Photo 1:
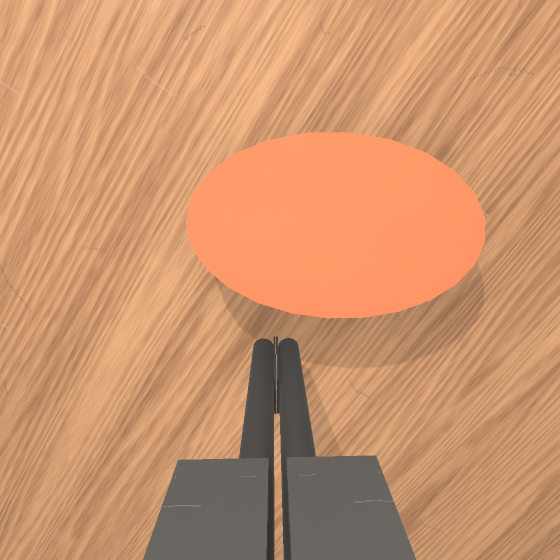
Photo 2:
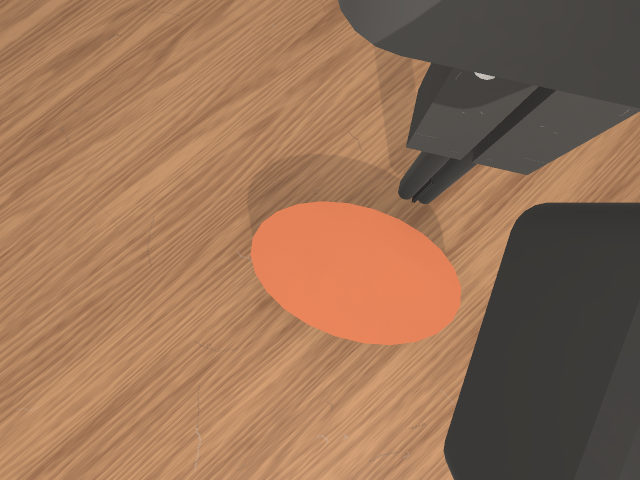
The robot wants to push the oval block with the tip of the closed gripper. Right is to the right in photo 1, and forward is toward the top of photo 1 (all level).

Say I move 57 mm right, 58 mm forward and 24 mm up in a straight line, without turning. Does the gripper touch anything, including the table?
Yes
